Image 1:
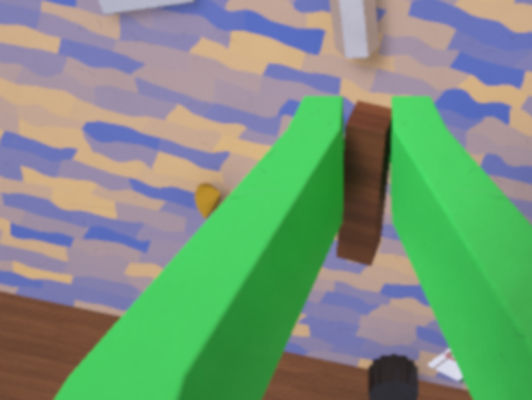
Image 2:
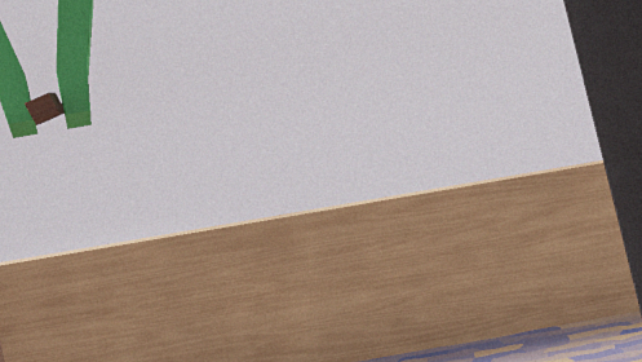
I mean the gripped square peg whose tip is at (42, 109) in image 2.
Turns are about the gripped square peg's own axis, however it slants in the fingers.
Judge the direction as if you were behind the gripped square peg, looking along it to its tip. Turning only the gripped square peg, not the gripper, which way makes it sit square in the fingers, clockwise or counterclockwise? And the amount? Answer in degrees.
counterclockwise, 16 deg
